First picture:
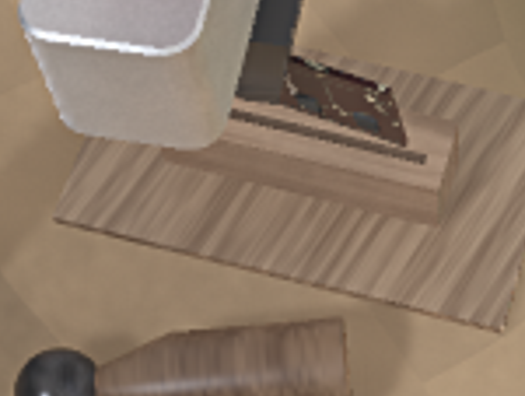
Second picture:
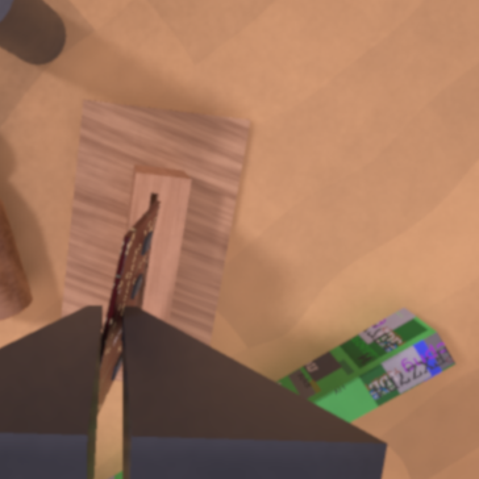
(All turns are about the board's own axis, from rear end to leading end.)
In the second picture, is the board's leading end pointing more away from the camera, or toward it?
away

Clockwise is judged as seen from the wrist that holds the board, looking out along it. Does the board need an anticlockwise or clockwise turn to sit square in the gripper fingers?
anticlockwise

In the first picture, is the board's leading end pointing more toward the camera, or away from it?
away
